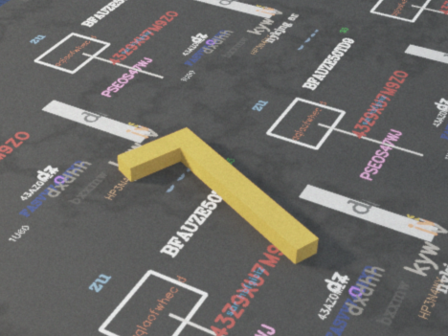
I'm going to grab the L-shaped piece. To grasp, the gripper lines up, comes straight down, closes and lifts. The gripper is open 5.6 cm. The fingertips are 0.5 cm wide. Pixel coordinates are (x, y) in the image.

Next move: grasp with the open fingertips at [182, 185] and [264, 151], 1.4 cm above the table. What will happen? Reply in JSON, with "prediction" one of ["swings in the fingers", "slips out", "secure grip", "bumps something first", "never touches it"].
{"prediction": "never touches it"}
